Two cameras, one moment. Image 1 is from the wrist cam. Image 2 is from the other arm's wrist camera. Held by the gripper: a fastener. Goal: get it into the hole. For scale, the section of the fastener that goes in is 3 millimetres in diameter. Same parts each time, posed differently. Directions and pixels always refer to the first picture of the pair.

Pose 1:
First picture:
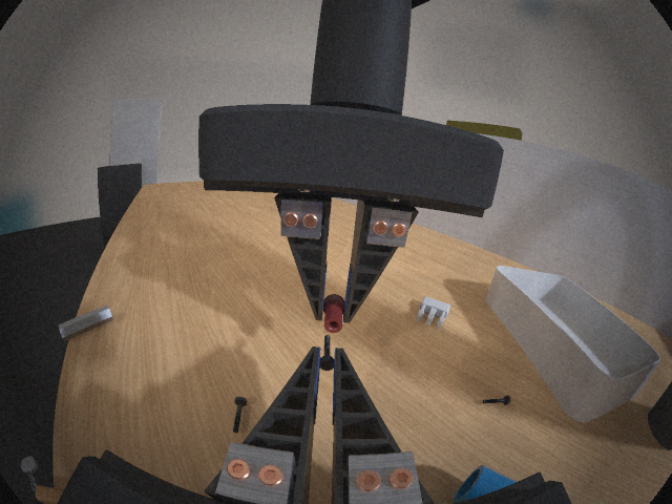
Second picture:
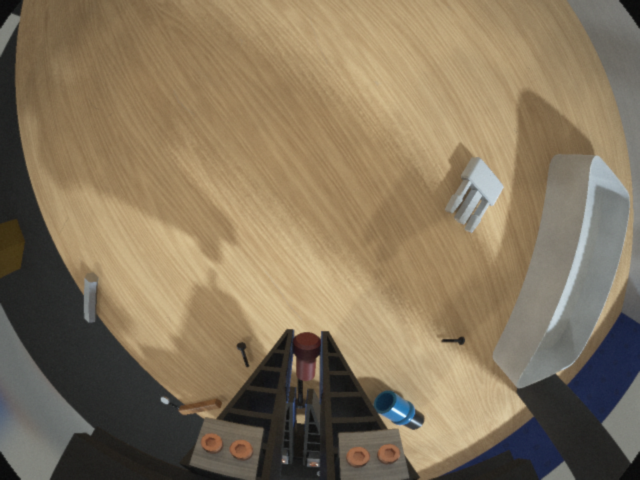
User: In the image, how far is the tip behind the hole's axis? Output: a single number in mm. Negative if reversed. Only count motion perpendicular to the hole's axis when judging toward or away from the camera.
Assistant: 2.6
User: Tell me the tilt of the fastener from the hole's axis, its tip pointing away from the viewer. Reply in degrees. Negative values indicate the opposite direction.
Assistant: 6
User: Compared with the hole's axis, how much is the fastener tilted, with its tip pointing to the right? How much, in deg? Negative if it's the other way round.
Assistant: -2
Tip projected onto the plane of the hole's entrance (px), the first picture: (327, 329)

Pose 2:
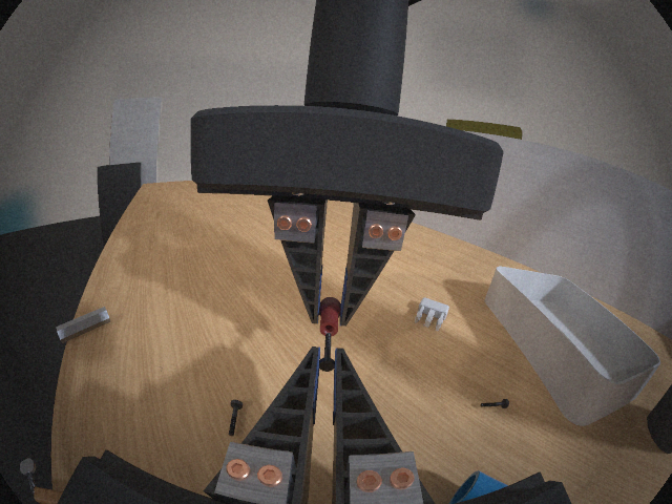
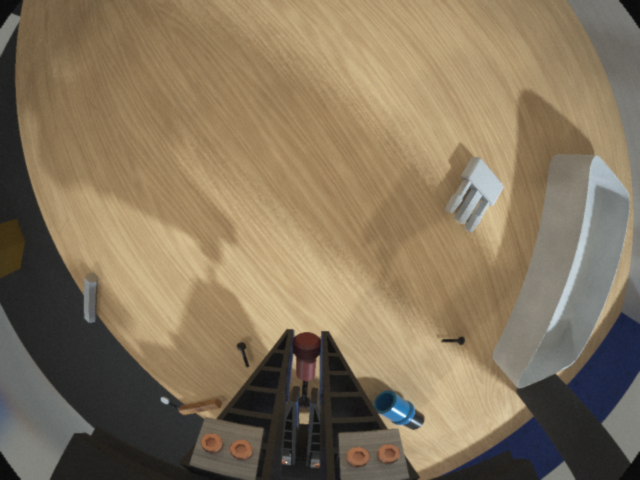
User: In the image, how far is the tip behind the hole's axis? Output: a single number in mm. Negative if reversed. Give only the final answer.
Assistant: 0.0
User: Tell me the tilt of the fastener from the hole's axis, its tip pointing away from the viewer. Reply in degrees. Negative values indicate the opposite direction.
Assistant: 0
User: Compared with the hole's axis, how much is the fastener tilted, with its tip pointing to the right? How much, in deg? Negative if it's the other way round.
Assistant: 0
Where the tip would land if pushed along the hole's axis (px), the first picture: (328, 329)

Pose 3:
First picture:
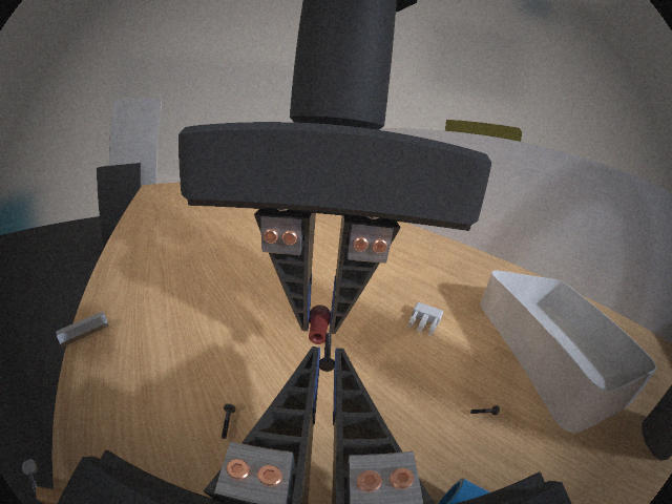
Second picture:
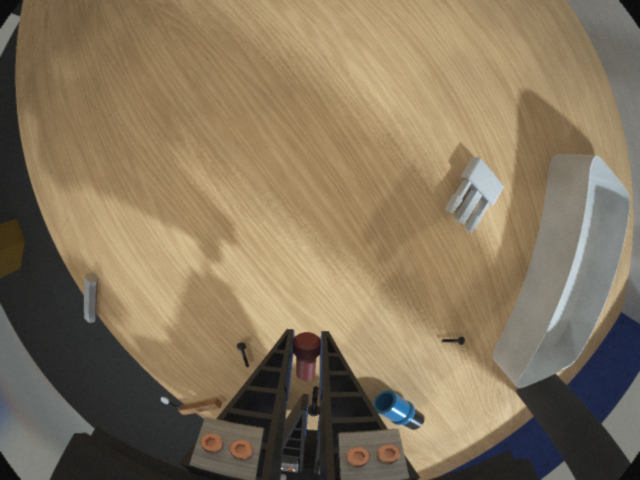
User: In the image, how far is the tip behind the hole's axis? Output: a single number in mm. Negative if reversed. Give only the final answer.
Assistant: -6.0
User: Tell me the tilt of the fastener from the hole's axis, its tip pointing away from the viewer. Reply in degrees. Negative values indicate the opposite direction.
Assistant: 0
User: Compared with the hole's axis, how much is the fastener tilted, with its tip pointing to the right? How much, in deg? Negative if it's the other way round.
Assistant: 0
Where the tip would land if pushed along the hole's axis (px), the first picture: (328, 330)

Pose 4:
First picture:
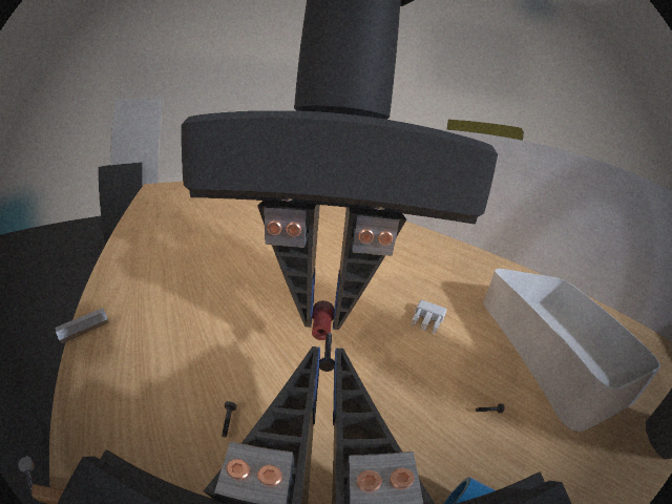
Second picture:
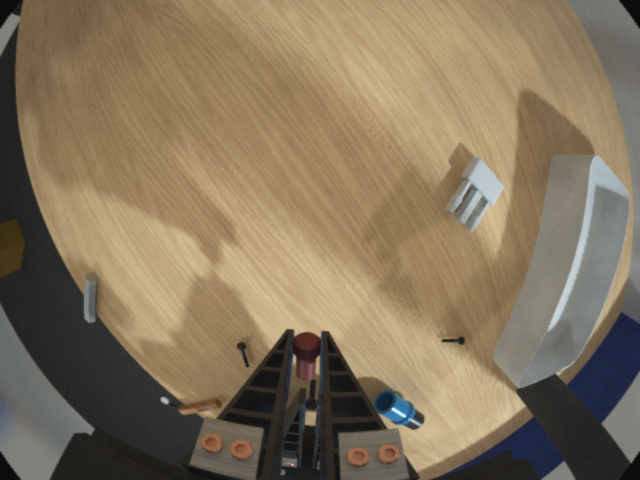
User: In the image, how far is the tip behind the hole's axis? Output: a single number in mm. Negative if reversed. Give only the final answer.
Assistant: -2.1
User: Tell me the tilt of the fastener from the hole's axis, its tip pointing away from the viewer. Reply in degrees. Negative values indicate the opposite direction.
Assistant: 0
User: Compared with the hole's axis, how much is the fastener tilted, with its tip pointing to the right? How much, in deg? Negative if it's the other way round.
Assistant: 0
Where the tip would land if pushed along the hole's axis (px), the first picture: (329, 331)

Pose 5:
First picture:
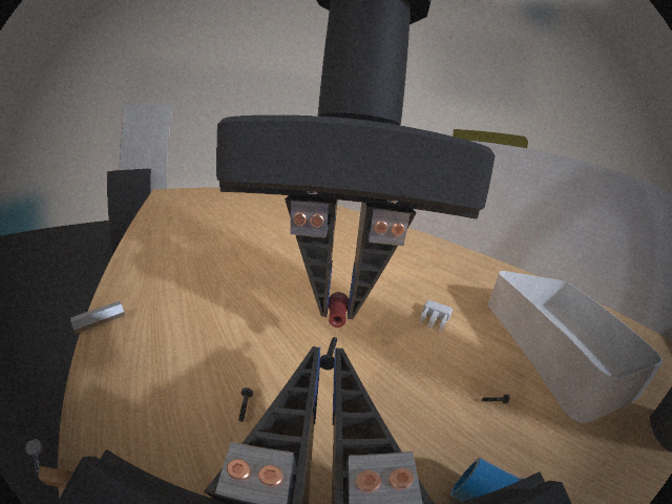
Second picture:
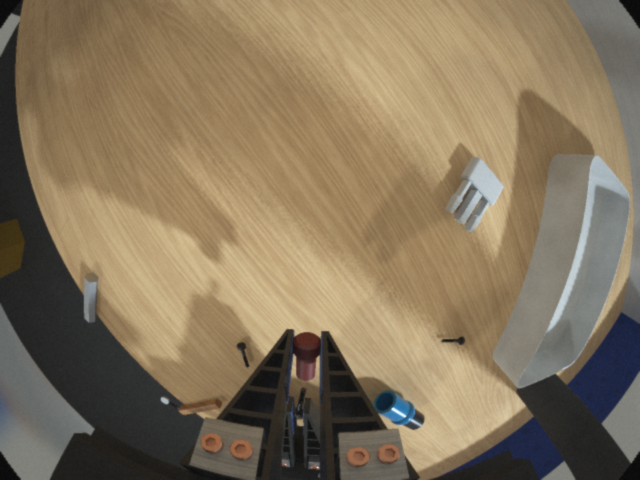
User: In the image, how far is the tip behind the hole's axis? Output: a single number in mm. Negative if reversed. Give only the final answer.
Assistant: 1.8
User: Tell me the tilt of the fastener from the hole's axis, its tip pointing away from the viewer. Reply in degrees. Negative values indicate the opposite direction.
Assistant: 8
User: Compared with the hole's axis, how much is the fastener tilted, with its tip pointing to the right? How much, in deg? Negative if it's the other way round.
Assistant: 7
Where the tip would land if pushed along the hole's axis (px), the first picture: (335, 323)
